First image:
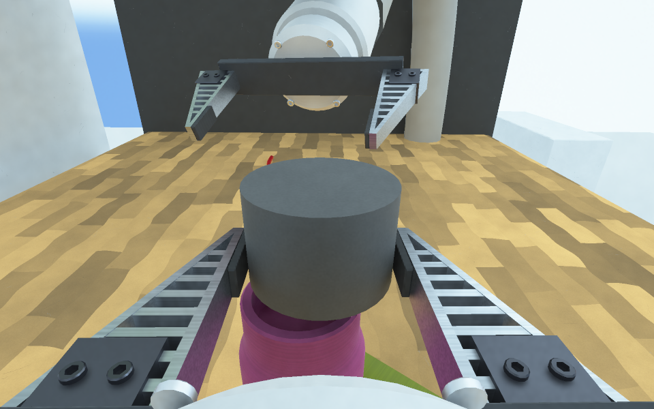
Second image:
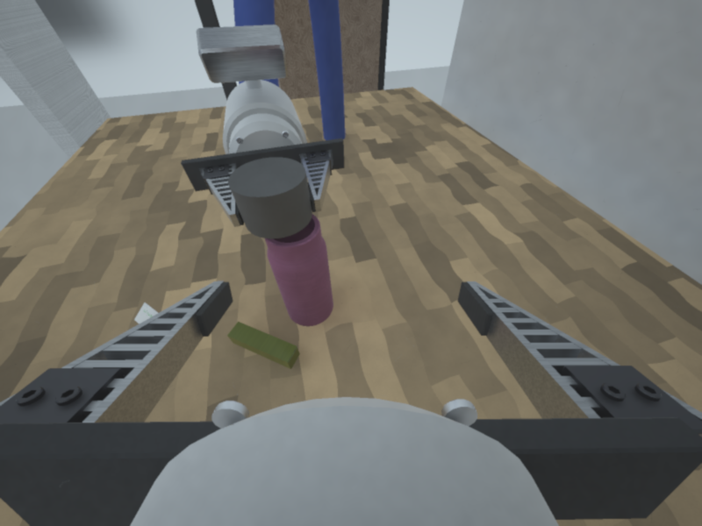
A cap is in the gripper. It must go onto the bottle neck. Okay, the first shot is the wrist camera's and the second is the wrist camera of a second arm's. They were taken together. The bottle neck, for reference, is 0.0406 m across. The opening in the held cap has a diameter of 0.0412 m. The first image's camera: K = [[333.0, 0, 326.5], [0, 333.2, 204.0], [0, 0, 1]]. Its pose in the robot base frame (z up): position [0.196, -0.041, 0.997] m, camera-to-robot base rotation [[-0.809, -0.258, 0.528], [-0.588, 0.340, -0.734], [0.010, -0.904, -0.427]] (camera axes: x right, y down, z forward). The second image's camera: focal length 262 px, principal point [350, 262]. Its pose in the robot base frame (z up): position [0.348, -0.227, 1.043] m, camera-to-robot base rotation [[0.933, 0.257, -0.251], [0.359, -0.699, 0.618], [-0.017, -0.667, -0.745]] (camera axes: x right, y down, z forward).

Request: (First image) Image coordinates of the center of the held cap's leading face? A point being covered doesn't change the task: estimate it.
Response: [320, 269]
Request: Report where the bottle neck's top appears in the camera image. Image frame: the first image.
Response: [301, 293]
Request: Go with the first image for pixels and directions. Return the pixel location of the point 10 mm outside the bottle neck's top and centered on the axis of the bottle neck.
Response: [300, 269]
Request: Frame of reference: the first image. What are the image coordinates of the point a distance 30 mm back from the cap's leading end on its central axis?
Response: [320, 183]
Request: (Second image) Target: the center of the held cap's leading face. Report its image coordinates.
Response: [279, 216]
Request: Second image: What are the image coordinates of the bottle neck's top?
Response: [291, 226]
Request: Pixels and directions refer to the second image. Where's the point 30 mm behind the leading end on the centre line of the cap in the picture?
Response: [268, 176]
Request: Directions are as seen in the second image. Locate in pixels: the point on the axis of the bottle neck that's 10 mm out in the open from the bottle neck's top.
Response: [288, 215]
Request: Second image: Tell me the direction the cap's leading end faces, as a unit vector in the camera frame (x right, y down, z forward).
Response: [0.02, 0.67, 0.74]
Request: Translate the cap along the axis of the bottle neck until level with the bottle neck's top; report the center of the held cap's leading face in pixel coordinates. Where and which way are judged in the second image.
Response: [282, 227]
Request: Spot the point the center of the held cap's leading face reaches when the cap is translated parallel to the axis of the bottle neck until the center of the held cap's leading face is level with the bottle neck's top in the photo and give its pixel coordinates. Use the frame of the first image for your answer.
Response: [320, 294]
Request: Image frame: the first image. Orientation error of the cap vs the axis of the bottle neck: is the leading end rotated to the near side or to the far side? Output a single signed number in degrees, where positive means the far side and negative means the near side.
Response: 0
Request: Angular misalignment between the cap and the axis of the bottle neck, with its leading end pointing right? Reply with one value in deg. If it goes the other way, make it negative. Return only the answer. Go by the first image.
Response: 0
